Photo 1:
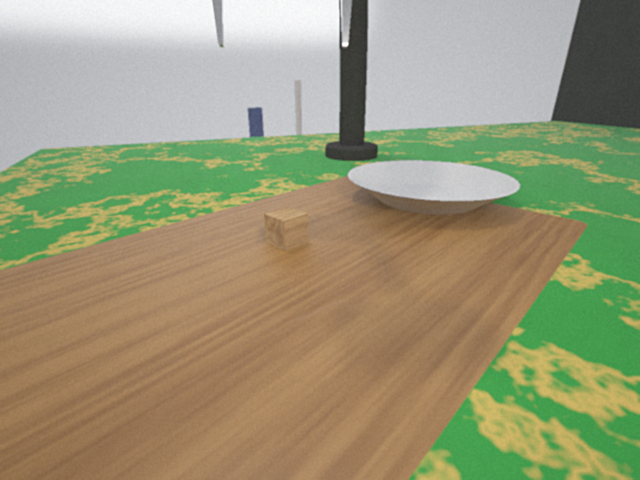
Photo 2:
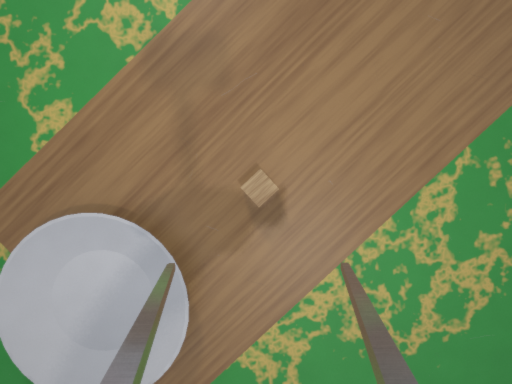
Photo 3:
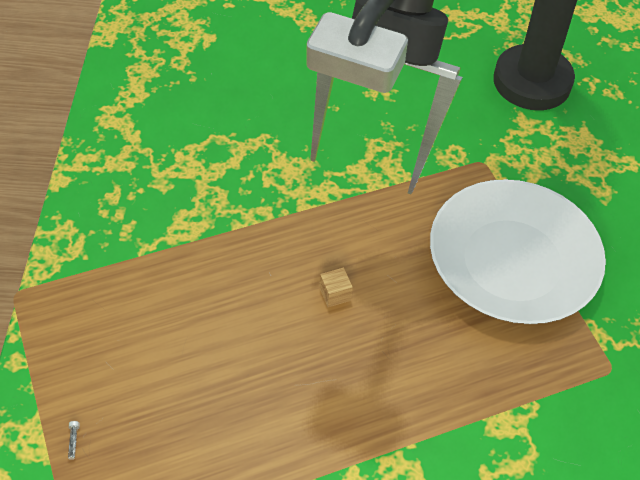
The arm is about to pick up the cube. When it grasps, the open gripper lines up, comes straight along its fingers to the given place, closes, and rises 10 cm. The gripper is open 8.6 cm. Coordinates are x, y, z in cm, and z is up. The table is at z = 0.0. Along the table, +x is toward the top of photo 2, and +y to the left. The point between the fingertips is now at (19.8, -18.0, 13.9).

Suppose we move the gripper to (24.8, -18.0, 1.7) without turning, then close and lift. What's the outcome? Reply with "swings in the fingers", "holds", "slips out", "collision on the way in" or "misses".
slips out

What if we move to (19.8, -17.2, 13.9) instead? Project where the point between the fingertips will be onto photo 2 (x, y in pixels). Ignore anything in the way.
(243, 265)

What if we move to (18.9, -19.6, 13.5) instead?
(287, 279)

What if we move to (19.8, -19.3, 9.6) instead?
(278, 247)

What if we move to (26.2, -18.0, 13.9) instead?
(257, 141)
